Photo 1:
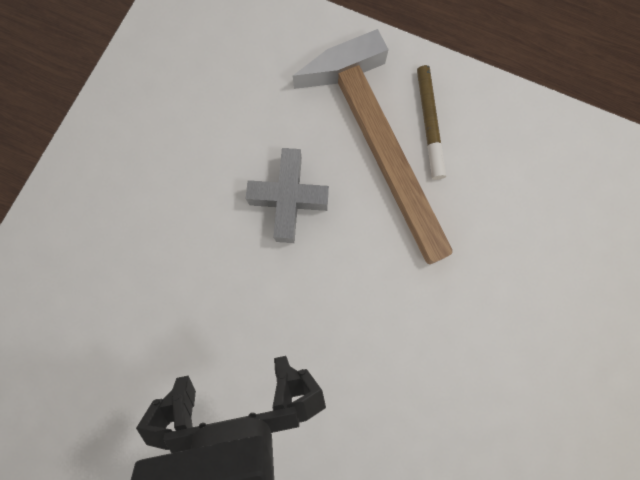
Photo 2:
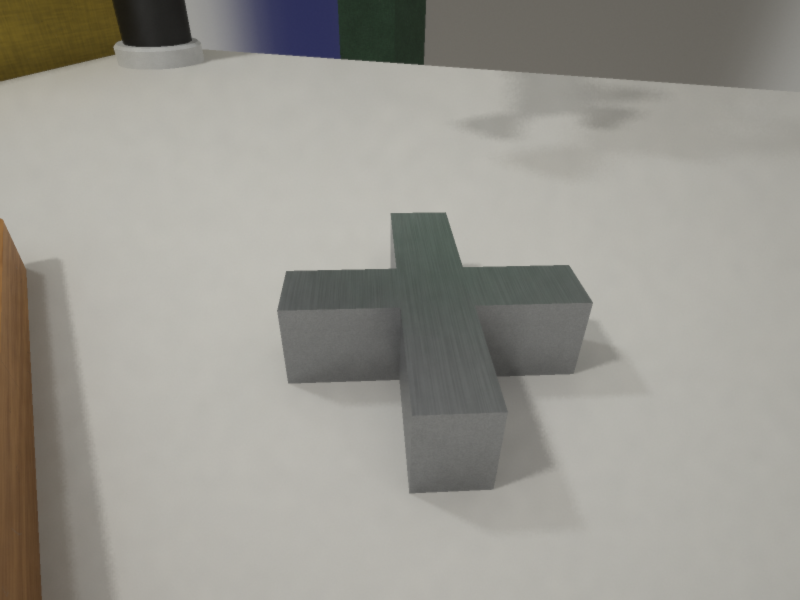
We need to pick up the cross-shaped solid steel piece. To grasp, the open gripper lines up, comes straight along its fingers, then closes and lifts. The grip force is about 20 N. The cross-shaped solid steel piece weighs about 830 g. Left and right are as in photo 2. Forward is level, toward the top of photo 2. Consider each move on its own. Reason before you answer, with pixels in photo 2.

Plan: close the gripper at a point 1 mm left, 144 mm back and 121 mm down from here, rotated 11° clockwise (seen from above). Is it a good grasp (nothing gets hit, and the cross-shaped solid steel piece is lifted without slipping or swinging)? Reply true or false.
Open fingertips: (349, 235) and (523, 226)
Their height above the table: 25 mm
Way in: clear.
The fingers overlap it by 9 mm from their tips.
Width at the pads: 22 mm
Once gripped, the pads press on it about 5° from head-on.
Weight: about 830 g
Center of mass: (431, 323)
That's more twist than the pads can resist.
Answer: false

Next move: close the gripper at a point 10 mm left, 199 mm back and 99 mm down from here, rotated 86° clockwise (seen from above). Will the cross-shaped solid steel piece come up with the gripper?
Open fingertips: (377, 203) and (487, 323)
Their height above the table: 47 mm
Way in: clear.
Between the pads: nothing. They close 17 mm short of it.
Answer: No.
